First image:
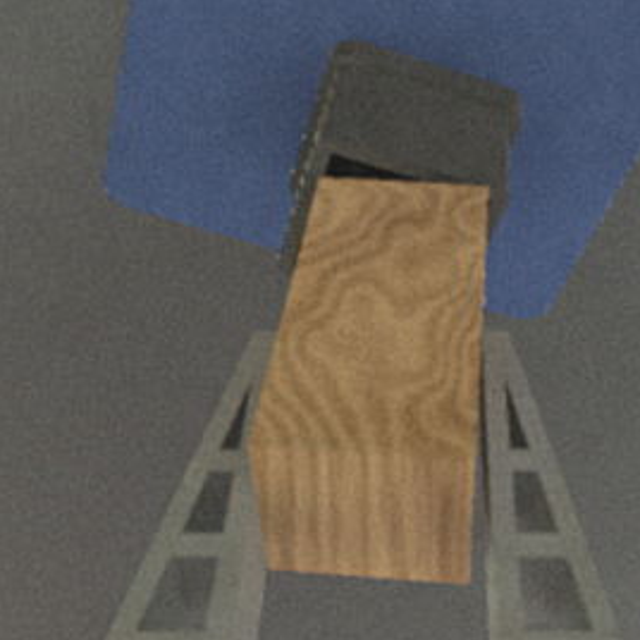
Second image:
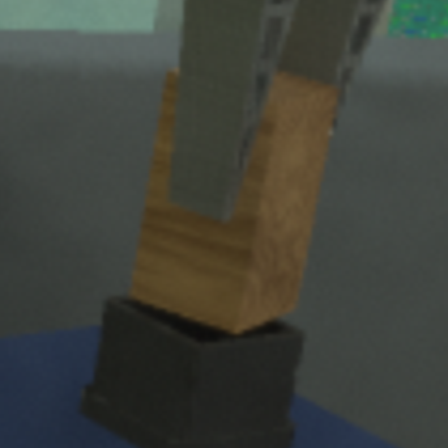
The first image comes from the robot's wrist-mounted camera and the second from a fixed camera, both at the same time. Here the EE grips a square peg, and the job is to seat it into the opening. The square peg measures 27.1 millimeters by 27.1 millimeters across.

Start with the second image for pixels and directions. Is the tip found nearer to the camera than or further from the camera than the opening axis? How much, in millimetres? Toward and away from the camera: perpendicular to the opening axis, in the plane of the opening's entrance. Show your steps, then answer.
The second image: tip at (213, 303), opening at (205, 315)
The first image: tip at (404, 244), opening at (388, 234)
Let g be the gap along the axis, d the offset away from the second image's camera, and s the offset to the right in the second image
s ≈ 1.2 mm
In the second image it looks 3.1 mm out along the axis: 0.95 g + 0.31 d = 3.1
In the first image it looks 3.0 mm across the axis (right is positive): 0.81 d + 0.58 s = 3.0
Solving: g = 2.3 mm, d = 2.8 mm
So: 2.8 mm further
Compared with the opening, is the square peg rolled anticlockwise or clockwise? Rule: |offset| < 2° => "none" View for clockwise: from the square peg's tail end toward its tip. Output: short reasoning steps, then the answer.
Across its tip, its midline runs from (161, 285) to (266, 321)
Matched to the opening, that would run from (173, 282) to (254, 324)
So it's rolled about 18° anticlockwise
So: Anticlockwise
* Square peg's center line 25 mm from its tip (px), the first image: (387, 361)
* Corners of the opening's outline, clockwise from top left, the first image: (330, 152), (491, 200), (439, 308), (292, 266)
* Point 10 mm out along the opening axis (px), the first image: (381, 277)
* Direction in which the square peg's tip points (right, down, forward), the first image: [0.08, -0.58, 0.81]
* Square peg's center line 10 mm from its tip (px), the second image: (221, 260)
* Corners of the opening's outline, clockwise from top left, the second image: (118, 300), (210, 289), (292, 331), (200, 343)
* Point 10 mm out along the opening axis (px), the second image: (213, 273)
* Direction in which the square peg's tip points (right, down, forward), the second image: [-0.15, 0.89, 0.42]
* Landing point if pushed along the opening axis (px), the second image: (211, 312)
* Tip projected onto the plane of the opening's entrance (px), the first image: (406, 235)
